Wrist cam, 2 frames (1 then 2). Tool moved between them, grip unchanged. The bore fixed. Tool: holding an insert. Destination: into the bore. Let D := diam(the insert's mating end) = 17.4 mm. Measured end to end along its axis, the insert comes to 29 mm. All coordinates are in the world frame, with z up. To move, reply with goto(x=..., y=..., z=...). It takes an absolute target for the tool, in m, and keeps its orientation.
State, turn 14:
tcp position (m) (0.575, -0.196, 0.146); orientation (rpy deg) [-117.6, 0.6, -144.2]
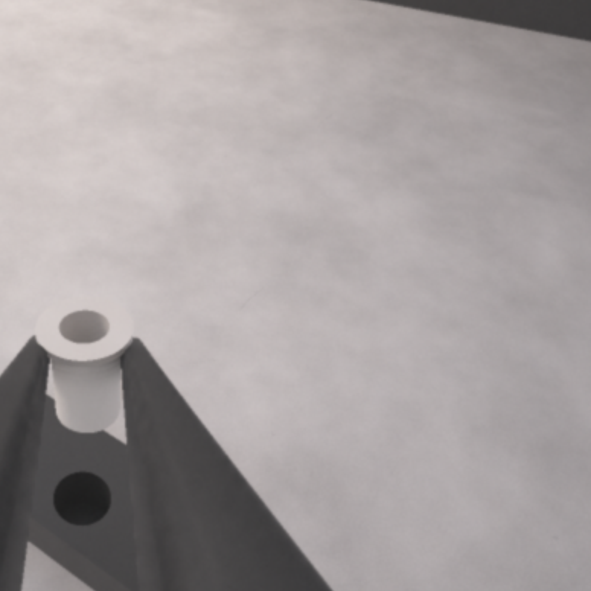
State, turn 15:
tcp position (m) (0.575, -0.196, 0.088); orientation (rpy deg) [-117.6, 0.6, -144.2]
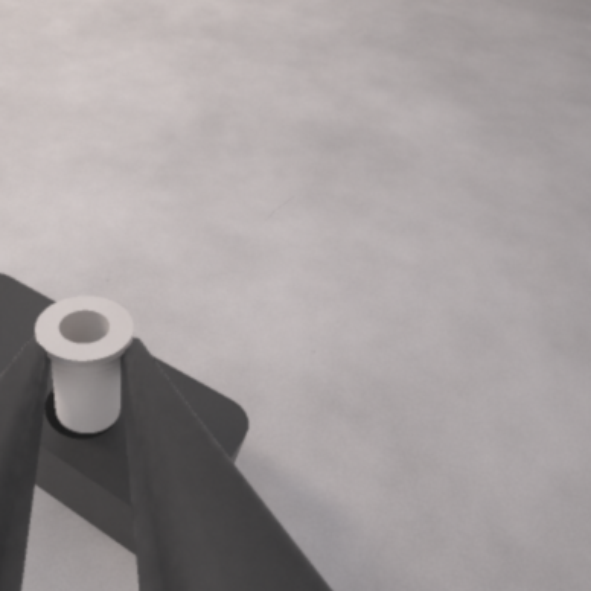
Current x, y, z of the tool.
(0.575, -0.196, 0.088)
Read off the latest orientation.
[-117.6, 0.6, -144.2]
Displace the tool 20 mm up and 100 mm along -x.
goto(x=0.475, y=-0.196, z=0.108)
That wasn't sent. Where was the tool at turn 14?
(0.575, -0.196, 0.146)
